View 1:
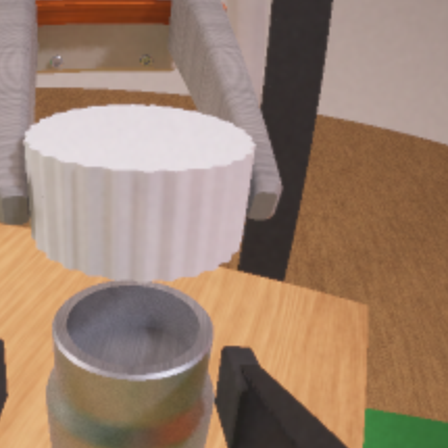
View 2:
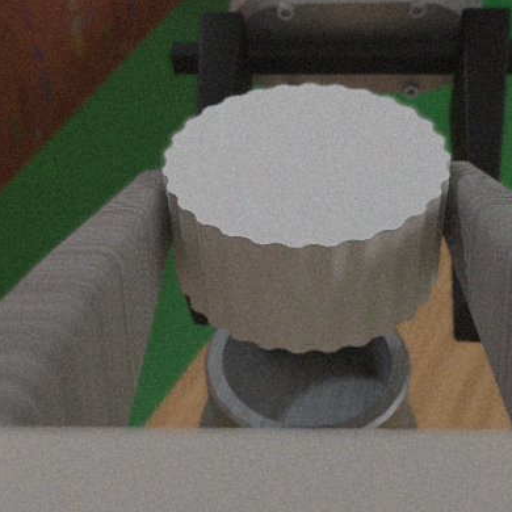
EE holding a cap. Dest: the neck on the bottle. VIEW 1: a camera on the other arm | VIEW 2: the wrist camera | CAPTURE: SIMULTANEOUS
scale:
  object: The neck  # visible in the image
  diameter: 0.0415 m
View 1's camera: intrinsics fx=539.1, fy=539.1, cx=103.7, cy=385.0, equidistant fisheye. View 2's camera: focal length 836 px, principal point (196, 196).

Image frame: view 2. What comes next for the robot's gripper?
It's lined up and straight, so slide it straight on.
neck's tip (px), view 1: (133, 321)
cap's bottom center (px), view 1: (136, 226)
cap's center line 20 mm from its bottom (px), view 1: (139, 142)
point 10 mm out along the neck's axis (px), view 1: (134, 289)
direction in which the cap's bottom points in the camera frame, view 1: [0.00, 0.72, 0.69]
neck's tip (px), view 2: (305, 357)
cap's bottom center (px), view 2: (304, 255)
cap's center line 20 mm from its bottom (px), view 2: (303, 166)
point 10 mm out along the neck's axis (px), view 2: (305, 322)
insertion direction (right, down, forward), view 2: [0.09, 0.79, 0.60]
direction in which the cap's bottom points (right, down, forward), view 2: [0.09, 0.79, 0.60]
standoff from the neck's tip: 27.3 mm
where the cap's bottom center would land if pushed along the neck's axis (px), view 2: (306, 357)
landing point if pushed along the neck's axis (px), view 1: (133, 321)
